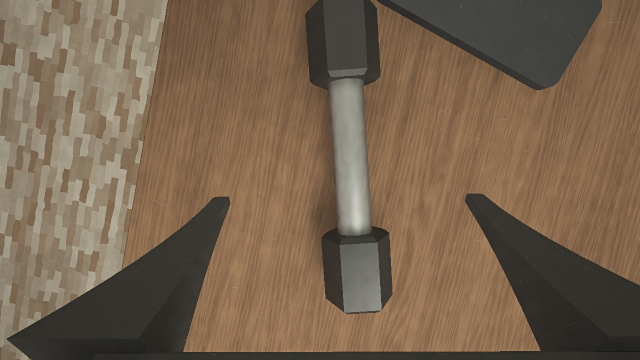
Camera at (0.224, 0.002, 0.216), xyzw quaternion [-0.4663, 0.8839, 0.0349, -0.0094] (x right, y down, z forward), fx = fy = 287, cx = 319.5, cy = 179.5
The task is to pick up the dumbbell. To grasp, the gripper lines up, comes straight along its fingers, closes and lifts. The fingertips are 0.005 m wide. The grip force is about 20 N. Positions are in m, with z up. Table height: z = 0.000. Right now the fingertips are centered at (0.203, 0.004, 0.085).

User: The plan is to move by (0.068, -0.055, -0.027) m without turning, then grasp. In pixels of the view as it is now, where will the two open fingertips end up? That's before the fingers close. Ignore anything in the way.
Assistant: (254, 30) and (458, 26)

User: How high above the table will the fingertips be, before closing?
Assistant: 0.058 m

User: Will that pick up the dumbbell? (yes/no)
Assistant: no
